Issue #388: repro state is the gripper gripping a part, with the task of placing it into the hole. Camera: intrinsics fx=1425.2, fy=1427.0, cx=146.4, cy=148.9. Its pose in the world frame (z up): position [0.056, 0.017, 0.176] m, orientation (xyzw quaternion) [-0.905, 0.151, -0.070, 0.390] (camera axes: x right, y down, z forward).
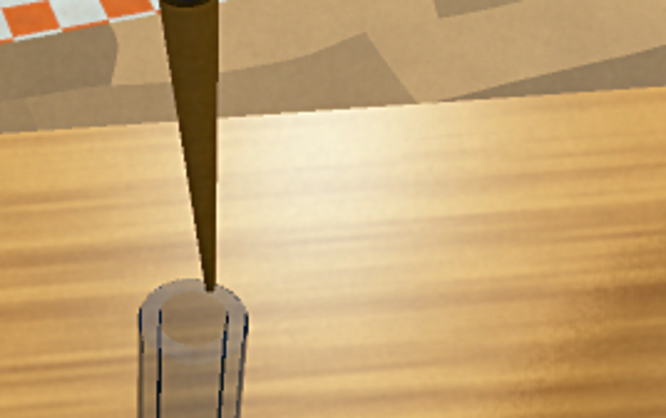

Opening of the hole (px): (193, 318)
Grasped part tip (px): (210, 288)
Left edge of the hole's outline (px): (158, 315)
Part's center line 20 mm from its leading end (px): (199, 142)
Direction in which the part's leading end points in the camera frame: [0.08, 0.76, 0.65]
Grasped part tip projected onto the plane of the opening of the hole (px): (210, 292)
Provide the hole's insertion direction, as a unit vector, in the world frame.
[0.00, 0.00, -1.00]
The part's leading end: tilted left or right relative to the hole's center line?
Right
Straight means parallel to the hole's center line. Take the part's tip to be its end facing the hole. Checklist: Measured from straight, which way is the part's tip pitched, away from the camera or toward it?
The tip is pitched 2° toward the camera.
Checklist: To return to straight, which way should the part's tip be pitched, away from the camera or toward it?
The tip should be pitched 2° away from the camera.
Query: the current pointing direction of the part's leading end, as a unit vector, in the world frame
[0.07, -0.08, -0.99]
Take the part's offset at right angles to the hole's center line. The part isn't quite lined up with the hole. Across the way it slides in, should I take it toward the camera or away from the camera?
toward
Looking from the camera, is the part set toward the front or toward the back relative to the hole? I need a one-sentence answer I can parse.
It is set toward the back.
